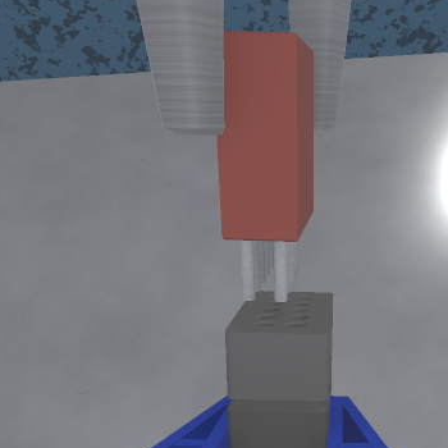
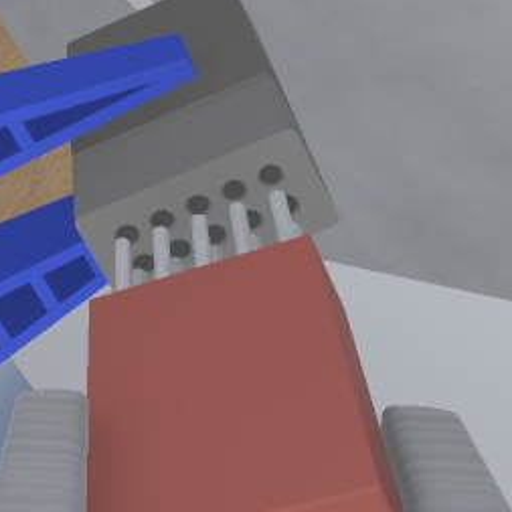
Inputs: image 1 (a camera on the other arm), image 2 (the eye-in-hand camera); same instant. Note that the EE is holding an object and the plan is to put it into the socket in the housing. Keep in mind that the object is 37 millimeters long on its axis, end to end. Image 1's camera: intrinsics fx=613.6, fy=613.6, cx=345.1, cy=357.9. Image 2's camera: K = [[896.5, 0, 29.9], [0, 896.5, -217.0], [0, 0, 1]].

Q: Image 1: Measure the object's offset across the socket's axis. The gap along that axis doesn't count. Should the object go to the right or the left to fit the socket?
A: It should go to the right.

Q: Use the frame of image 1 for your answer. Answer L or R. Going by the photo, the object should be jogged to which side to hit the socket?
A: R

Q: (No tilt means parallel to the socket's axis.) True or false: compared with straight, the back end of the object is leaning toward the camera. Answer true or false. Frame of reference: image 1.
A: true

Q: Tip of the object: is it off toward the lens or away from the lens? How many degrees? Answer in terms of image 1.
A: Away from the lens, 4.5°
